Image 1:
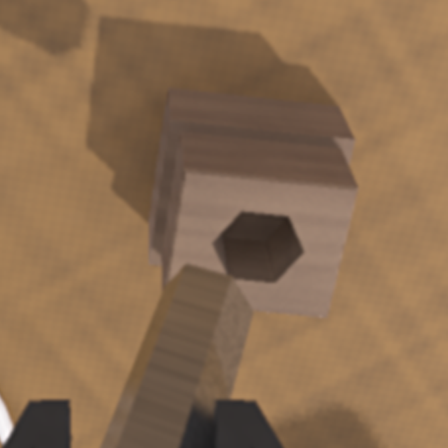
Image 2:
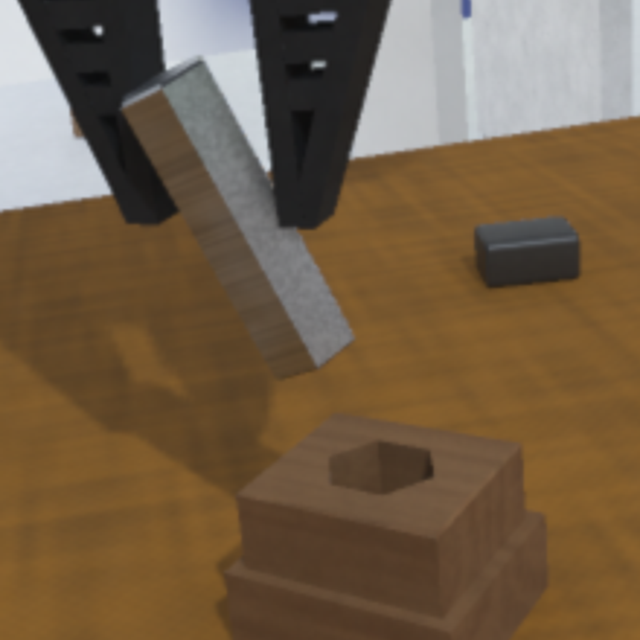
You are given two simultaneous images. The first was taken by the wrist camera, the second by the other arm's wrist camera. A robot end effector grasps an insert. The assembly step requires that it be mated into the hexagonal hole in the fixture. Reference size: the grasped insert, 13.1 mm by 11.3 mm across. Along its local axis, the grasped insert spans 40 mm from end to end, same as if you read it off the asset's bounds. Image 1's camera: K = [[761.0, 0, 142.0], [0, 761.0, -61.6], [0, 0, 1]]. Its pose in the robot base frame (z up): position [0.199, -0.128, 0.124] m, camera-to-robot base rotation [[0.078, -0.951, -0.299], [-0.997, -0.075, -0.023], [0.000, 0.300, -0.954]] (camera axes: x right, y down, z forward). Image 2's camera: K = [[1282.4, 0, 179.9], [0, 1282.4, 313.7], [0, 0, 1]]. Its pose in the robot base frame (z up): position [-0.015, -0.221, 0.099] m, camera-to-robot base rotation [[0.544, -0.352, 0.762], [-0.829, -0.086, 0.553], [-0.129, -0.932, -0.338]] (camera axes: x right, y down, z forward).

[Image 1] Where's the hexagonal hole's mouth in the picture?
(258, 247)
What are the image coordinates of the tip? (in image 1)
(209, 295)
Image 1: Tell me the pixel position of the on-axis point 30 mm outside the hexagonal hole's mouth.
(293, 415)
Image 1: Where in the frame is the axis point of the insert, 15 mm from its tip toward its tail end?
(177, 392)
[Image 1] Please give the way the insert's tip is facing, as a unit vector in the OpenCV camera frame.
[0.34, -0.42, 0.84]
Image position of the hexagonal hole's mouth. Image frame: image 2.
(379, 466)
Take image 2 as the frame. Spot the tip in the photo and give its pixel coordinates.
(314, 353)
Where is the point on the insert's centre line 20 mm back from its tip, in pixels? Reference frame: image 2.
(240, 222)
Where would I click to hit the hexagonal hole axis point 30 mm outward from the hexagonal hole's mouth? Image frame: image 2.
(360, 243)
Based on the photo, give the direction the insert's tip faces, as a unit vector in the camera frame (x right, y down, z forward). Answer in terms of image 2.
[0.49, 0.83, 0.26]
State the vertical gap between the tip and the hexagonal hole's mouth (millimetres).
13.7
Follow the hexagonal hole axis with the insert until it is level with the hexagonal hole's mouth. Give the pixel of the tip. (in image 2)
(323, 448)
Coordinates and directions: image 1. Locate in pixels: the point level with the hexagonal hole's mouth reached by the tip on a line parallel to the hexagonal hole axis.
(202, 231)
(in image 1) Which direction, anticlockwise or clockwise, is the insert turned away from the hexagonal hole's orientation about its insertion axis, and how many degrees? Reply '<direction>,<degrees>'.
anticlockwise,7
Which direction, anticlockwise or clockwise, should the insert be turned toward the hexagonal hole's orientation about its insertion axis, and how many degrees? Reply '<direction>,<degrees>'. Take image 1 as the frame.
clockwise,7
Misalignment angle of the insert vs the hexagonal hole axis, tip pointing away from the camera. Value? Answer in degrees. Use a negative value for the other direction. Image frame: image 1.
-5
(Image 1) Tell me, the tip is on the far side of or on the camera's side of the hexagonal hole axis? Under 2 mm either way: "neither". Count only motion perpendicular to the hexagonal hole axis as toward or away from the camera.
Camera's side
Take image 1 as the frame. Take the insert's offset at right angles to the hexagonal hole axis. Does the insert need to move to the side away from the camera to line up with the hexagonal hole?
Yes
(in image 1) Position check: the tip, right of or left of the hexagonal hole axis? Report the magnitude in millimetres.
8.4 mm left
